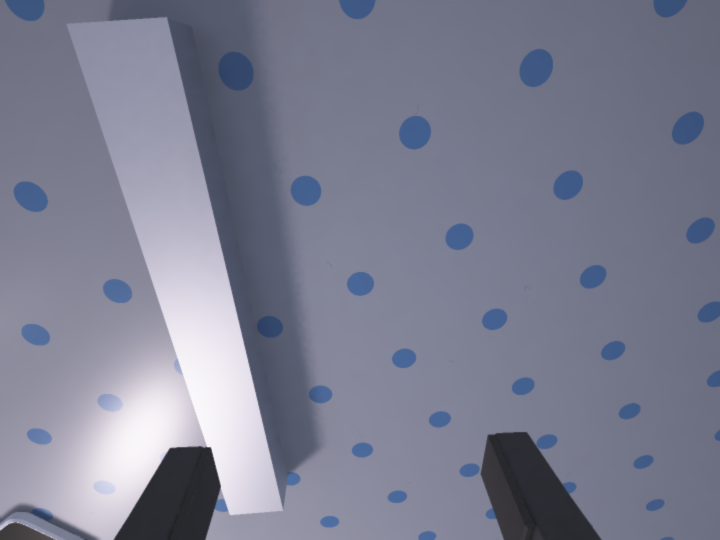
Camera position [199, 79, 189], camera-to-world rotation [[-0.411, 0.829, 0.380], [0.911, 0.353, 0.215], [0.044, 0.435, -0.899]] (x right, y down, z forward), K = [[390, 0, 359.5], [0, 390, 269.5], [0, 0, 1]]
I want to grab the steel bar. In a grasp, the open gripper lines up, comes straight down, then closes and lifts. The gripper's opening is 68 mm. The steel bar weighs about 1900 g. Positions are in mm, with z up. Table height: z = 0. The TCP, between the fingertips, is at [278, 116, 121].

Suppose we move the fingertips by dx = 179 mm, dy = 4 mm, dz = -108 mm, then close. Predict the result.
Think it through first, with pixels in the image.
Open fingertips: [196, 494] and [297, 489]
Their height above the table: 13 mm
Way in: clear.
The fingers overlap it by 13 mm from their tips.
Width at the pads: 34 mm
Once gripped, the pads press on it head-on.
Weight: about 1900 g
Center of mass: [215, 327], 134 mm horizontally from the middle of where it's gripped
That's more twist than the pads can resist.
Answer: It swings in the fingers, since they grip too far from its center of mass.
